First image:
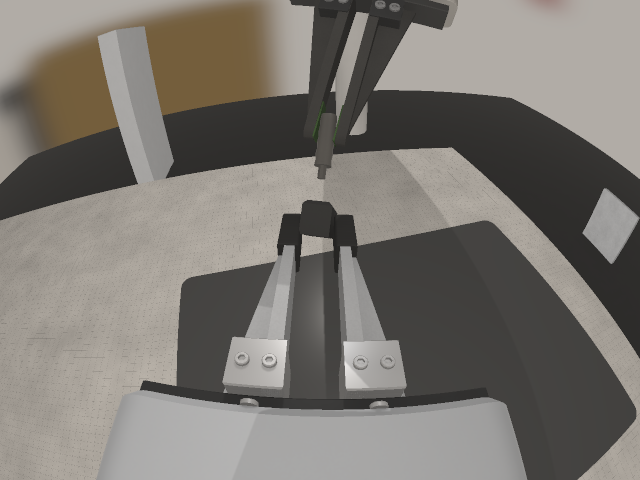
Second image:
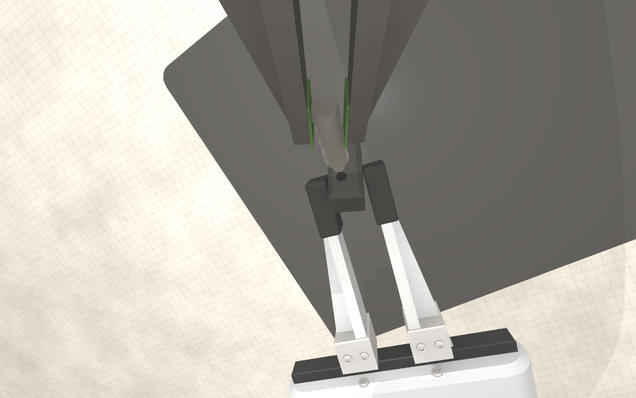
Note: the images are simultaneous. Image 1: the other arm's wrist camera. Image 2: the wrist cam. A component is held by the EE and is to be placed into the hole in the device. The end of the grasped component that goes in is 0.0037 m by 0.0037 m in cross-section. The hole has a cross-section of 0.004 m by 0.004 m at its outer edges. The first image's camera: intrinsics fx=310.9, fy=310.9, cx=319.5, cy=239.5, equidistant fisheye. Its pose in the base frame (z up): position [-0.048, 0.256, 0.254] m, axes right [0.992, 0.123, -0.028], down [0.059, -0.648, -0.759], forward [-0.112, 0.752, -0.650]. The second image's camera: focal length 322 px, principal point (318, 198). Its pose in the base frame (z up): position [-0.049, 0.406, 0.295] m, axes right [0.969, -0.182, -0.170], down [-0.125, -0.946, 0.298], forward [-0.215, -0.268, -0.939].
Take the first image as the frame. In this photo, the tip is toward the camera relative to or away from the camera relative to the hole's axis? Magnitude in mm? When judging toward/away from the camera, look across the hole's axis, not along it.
toward, 2.6 mm

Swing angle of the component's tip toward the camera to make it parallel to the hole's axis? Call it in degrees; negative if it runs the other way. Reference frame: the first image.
0

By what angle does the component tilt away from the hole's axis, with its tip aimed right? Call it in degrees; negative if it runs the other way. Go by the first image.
0
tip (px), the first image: (321, 178)
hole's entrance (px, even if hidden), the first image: (317, 202)
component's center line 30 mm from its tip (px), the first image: (328, 120)
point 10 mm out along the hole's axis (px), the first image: (320, 182)
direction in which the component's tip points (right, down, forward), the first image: [-0.12, 0.99, -0.01]
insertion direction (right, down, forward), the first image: [-0.13, 0.99, -0.01]
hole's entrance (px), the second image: (341, 176)
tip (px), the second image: (339, 167)
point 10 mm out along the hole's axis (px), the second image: (338, 163)
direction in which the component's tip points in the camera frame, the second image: [0.19, 0.41, 0.89]
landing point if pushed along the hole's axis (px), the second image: (342, 181)
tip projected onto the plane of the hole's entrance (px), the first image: (318, 202)

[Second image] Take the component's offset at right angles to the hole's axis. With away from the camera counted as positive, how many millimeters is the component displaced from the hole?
-2.6 mm

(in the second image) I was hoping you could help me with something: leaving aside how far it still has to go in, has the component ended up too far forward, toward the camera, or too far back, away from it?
forward
